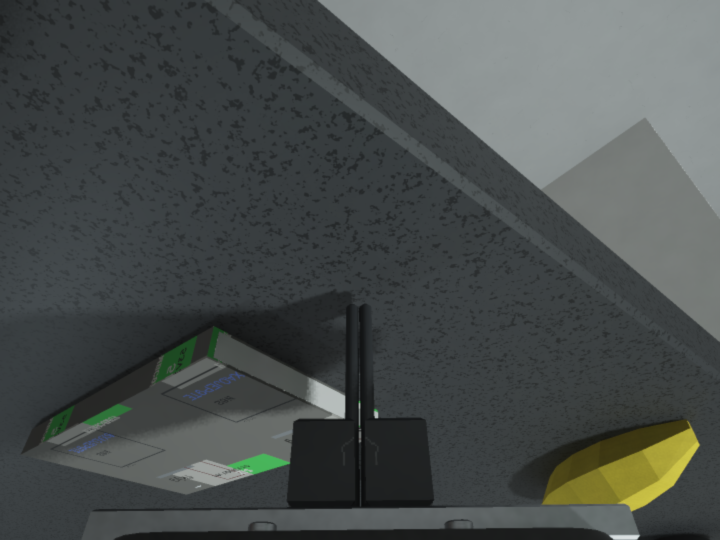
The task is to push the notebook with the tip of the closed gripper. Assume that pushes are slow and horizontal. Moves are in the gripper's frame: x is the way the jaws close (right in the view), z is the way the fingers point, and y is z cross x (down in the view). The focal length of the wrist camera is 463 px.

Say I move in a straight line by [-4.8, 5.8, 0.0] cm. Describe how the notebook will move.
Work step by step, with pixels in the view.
The push goes from [358, 314] to [230, 405].
In the view, it goes mostly left.
The center of mass is at [196, 432].
The push's line passes through the center of mass.
Pushing left, through the center of mass, slides it with almost no turn.
Answer: It slides along with almost no turn.

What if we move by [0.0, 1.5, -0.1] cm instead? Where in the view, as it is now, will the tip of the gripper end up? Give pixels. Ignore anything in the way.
[359, 343]

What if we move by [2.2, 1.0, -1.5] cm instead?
[440, 378]

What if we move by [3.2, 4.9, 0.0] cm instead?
[448, 392]
